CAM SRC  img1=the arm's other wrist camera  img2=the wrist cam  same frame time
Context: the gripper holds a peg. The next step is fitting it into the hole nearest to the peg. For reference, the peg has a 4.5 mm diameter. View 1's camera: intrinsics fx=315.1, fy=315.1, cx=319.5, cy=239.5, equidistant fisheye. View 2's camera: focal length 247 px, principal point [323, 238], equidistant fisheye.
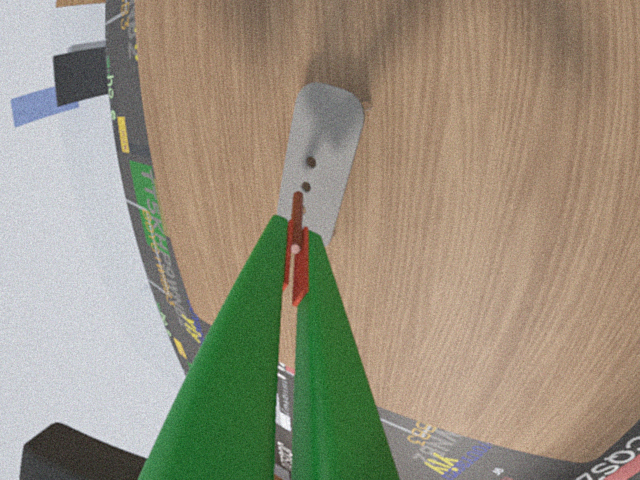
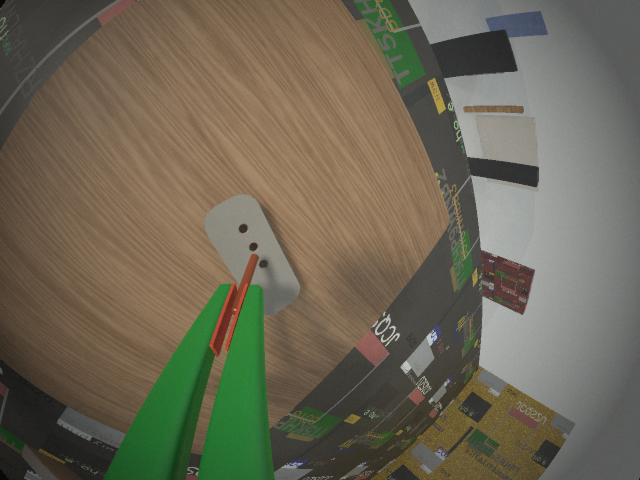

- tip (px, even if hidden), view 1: [298, 195]
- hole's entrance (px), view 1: [305, 186]
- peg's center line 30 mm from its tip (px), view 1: [295, 233]
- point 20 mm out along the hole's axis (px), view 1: [278, 201]
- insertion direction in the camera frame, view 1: [0.52, -0.42, 0.74]
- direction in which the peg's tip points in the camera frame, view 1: [-0.03, -0.57, 0.82]
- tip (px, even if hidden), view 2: [254, 256]
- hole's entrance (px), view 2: [253, 247]
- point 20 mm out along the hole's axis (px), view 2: [264, 259]
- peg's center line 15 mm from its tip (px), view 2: [248, 275]
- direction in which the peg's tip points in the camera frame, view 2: [0.00, -0.54, 0.84]
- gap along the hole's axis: 10 mm
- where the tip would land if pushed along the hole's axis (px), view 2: [250, 250]
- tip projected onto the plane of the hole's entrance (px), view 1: [310, 188]
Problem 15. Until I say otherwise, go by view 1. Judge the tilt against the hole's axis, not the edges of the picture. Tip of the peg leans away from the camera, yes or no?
Yes
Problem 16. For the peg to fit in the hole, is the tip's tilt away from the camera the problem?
Yes
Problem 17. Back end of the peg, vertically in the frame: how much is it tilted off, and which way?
22°, down
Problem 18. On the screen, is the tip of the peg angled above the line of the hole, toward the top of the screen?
Yes
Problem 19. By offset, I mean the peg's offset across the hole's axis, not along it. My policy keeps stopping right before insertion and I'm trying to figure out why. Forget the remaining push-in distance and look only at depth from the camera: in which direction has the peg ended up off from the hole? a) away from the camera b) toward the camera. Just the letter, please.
b
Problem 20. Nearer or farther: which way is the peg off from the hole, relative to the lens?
Nearer
